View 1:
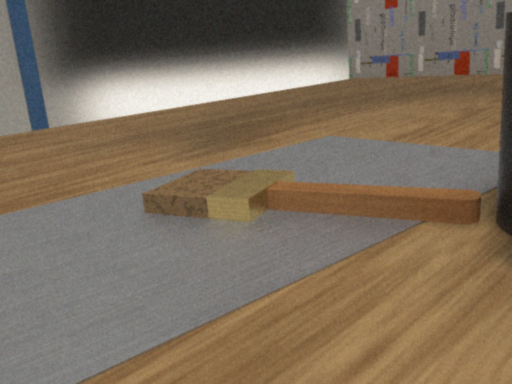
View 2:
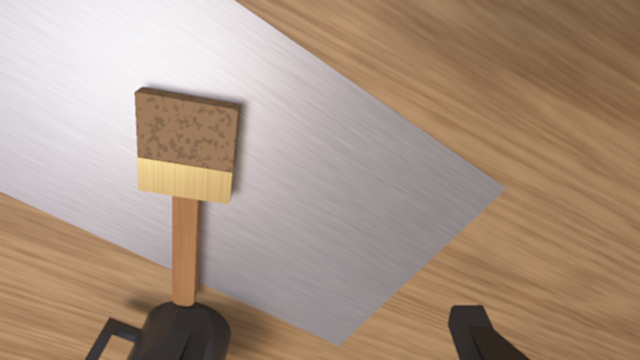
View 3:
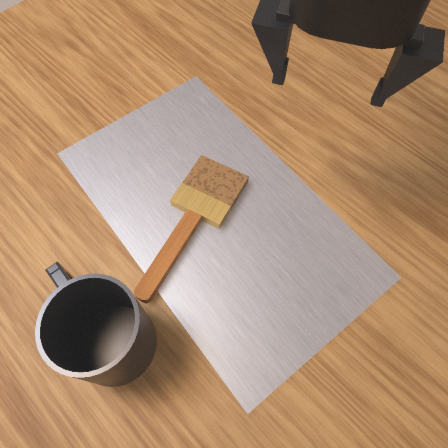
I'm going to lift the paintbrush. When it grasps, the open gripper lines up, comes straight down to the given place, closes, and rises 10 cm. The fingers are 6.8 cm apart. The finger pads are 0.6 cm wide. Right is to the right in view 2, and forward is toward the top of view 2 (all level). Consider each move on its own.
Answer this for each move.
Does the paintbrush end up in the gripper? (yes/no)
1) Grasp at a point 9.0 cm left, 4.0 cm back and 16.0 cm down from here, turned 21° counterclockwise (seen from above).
no
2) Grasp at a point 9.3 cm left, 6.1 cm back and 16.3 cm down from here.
yes
